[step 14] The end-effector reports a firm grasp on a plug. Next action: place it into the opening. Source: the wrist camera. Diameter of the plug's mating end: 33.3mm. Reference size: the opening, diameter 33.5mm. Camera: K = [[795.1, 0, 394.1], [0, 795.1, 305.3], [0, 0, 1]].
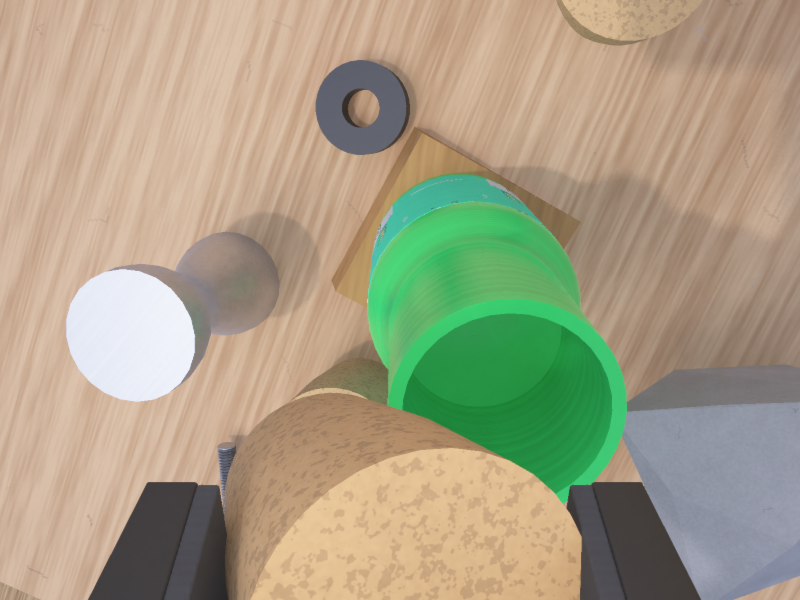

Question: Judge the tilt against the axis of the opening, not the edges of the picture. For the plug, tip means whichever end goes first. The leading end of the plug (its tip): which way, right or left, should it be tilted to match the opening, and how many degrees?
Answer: Right, 19.5°

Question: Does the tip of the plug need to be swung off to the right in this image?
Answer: Yes.

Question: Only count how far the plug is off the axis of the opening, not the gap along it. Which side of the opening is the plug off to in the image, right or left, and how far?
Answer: Left, 28 mm

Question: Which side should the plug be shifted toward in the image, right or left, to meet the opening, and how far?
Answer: Right, 28 mm

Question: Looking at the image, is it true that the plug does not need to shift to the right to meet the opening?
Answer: No

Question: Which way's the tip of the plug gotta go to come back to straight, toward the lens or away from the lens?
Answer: Toward

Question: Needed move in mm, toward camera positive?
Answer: 2 mm
